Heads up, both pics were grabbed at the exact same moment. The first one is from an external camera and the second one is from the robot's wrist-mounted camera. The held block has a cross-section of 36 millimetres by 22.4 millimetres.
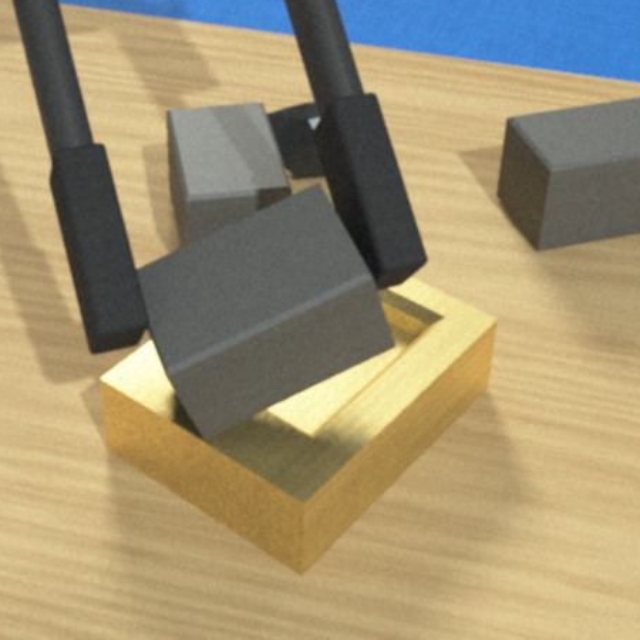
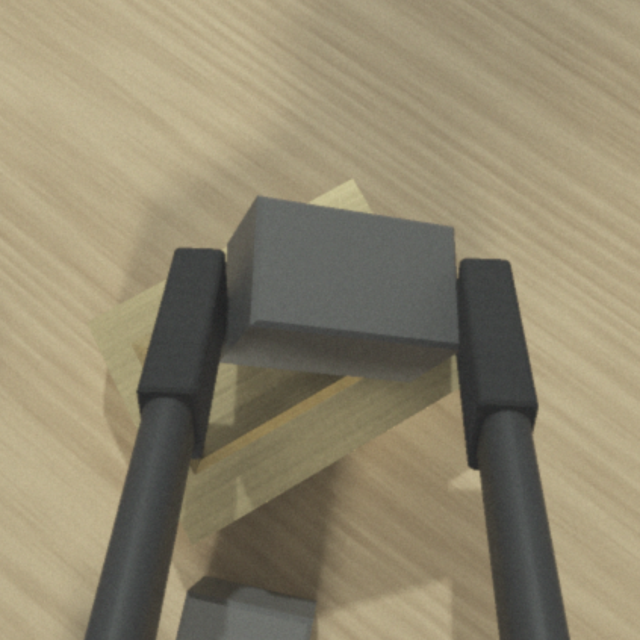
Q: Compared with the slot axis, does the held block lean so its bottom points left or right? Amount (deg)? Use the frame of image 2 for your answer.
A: Left, 20°
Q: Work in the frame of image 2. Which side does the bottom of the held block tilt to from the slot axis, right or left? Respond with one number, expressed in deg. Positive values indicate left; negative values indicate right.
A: 20
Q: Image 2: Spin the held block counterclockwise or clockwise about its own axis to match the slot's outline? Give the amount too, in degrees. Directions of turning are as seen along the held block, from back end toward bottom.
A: Counterclockwise, 31°
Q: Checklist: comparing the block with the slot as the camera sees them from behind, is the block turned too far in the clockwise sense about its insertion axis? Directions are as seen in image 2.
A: Yes
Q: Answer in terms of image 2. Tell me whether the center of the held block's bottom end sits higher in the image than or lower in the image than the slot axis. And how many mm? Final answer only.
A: Higher, 6 mm
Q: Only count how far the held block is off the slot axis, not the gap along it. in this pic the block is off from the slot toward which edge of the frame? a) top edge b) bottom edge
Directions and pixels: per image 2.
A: a
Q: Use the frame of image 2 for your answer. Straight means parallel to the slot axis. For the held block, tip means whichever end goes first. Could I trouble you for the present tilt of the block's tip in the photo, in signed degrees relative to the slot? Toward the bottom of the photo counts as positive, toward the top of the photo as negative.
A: +10°
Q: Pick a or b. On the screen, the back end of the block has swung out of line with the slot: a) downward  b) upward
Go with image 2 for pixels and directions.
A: b
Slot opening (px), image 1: (321, 341)
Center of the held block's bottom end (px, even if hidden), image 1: (277, 346)
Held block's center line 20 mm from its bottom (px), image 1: (248, 283)
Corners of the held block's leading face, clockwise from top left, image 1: (170, 344), (342, 261), (390, 348), (208, 435)
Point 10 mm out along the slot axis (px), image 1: (323, 299)
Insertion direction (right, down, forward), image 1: [-0.01, 0.81, 0.59]
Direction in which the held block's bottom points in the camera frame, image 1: [0.24, 0.59, 0.77]
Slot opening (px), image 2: (258, 353)
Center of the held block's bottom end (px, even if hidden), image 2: (317, 314)
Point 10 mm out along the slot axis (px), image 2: (253, 347)
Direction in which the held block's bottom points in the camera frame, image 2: [-0.33, 0.45, 0.83]
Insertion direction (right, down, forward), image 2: [0.01, 0.31, 0.95]
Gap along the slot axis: 8 mm
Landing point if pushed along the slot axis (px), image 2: (318, 320)
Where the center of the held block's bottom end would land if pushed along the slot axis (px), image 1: (277, 378)
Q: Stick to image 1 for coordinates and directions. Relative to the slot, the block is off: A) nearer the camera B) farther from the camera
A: A
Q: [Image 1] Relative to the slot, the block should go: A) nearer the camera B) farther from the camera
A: B
